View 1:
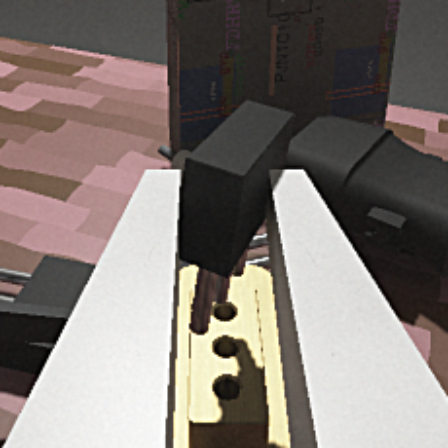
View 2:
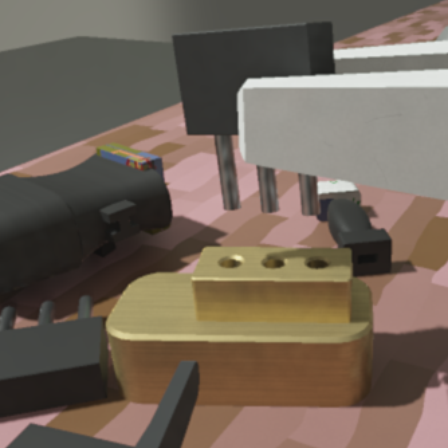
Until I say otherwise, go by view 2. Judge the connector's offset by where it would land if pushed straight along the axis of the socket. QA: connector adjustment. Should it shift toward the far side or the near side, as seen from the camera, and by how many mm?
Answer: Far side, 2.1 mm

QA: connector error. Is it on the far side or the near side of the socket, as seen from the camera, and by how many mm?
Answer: Near side, 2.1 mm

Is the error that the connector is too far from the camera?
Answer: No

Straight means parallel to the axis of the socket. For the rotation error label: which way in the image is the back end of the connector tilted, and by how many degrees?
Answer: Left, 3°

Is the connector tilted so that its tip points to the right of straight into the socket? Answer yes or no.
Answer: yes

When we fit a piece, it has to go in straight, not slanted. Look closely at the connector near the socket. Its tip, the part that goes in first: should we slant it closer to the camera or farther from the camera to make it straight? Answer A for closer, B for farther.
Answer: B
